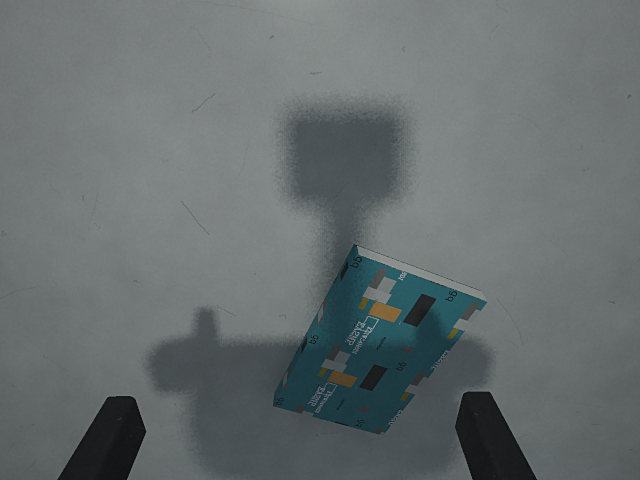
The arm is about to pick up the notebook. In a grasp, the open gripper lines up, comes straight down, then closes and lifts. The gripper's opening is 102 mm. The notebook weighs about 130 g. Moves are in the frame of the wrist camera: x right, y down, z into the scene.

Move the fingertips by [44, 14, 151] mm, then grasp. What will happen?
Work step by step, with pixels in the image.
Open fingertips: [299, 341] and [447, 340]
Their height above the table: 6 mm
Way in: a finger hits the notebook at [461, 335].
Answer: A finger hits the notebook on the way in.

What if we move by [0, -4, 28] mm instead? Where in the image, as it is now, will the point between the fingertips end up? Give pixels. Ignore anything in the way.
[303, 372]

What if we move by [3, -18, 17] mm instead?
[309, 344]

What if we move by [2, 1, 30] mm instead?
[309, 383]
